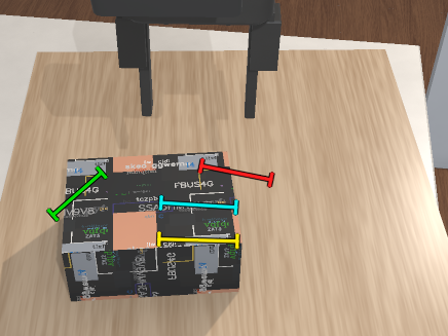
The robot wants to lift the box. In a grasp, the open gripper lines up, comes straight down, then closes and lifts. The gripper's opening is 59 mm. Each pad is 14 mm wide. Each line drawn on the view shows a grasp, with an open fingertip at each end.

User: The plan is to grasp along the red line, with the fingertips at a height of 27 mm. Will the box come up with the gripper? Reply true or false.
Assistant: false
